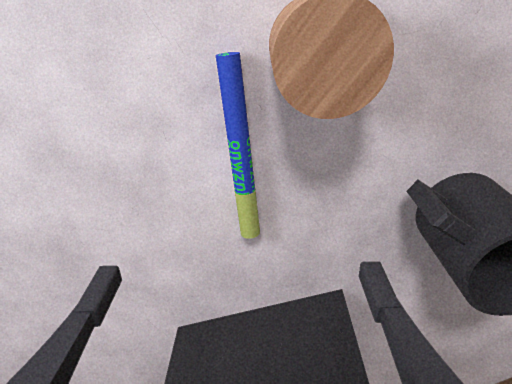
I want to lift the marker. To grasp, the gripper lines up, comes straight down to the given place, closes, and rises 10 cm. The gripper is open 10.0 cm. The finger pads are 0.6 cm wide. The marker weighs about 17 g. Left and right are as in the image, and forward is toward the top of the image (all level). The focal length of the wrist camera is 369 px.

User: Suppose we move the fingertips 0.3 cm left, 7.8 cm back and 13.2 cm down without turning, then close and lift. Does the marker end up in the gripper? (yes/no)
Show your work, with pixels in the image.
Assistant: Open fingertips: [185, 241] and [305, 238]
Their height above the table: 0.7 cm
Way in: clear.
Between the pads: nothing. They close 0.4 cm to the side of it.
Answer: no

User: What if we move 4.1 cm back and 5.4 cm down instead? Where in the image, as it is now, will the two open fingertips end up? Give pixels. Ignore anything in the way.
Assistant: [162, 266] and [328, 264]

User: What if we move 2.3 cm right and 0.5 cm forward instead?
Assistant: [173, 263] and [415, 259]

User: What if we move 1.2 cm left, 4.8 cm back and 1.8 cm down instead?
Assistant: [125, 320] and [316, 318]

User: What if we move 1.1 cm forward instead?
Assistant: [116, 252] and [362, 248]
